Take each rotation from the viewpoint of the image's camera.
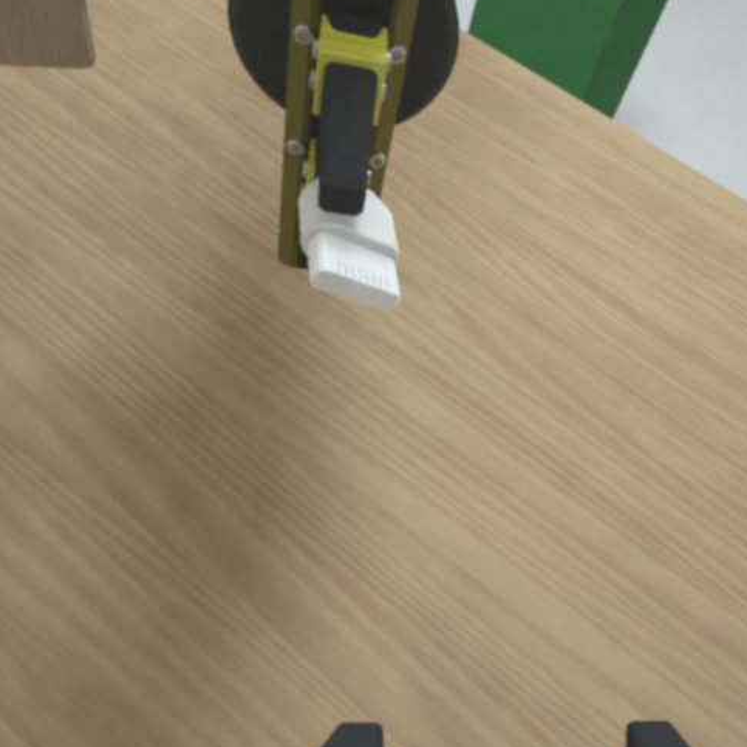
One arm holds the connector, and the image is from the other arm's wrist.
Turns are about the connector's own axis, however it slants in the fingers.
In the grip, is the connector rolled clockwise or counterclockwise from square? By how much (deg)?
clockwise, 24 degrees
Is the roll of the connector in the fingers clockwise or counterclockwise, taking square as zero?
clockwise
